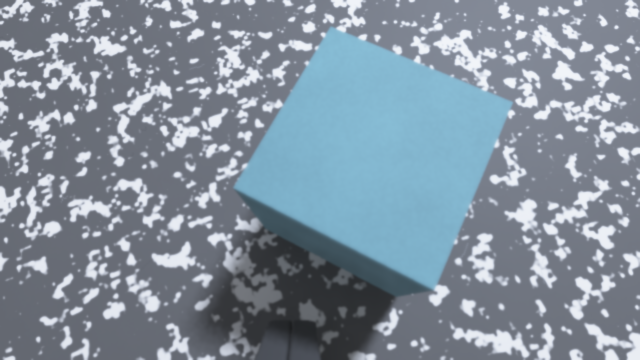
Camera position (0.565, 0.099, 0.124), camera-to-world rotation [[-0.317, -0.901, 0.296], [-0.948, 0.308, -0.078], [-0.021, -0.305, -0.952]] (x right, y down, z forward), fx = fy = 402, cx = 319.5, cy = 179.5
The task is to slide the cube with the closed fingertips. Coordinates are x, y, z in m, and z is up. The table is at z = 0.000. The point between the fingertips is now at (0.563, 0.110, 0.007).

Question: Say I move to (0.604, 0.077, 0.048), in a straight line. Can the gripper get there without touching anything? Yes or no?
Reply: No

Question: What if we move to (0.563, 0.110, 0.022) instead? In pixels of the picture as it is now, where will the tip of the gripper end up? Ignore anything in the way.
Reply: (287, 330)
